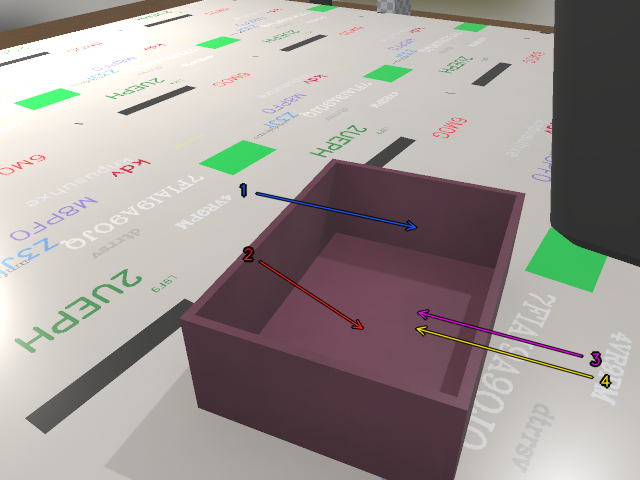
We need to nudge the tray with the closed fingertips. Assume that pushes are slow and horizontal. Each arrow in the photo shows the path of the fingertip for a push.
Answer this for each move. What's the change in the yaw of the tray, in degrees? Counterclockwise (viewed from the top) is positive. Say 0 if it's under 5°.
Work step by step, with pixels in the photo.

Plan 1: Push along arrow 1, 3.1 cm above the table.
Center of mass: (376, 302)
Path: (256, 193) to (415, 227)
Looking along the push, its line passes 5.2 cm left of the center of mass.
Pushing on the left turns it clockwise.
Answer: -31
